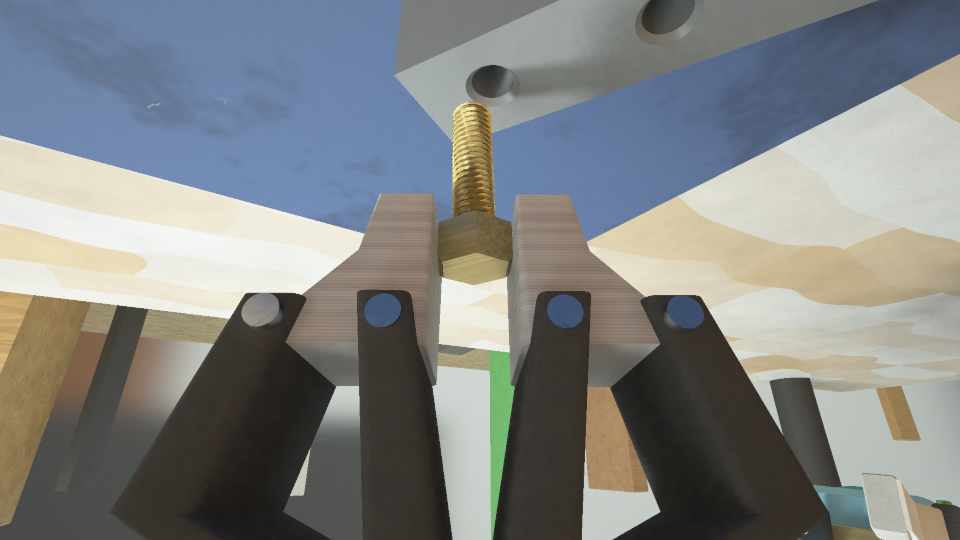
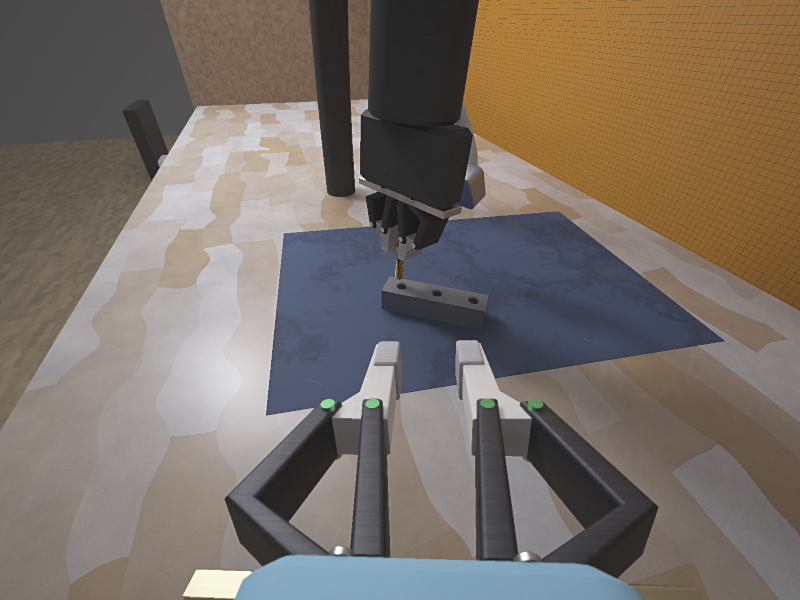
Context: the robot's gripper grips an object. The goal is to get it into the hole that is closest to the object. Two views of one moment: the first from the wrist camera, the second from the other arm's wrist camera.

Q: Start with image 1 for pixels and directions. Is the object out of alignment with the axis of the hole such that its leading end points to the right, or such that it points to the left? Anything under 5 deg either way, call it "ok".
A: ok
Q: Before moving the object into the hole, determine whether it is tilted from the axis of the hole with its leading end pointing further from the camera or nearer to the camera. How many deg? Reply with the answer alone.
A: 3 deg further
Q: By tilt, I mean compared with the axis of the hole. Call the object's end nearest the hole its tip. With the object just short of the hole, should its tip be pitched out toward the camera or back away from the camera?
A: Out toward the camera
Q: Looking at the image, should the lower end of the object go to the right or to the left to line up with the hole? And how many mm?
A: 4.4 mm right
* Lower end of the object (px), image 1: (471, 115)
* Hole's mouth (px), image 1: (492, 86)
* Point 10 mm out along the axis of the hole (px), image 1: (493, 123)
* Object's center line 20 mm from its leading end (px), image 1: (473, 195)
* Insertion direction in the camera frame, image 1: [0.00, -0.92, 0.39]
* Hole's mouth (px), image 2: (402, 286)
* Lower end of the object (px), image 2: (398, 277)
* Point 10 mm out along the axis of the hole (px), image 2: (402, 277)
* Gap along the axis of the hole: 7.7 mm
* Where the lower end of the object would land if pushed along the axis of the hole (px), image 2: (398, 284)
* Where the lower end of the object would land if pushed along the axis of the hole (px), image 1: (472, 86)
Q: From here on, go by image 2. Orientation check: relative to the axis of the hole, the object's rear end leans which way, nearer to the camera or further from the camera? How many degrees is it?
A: 1 deg further
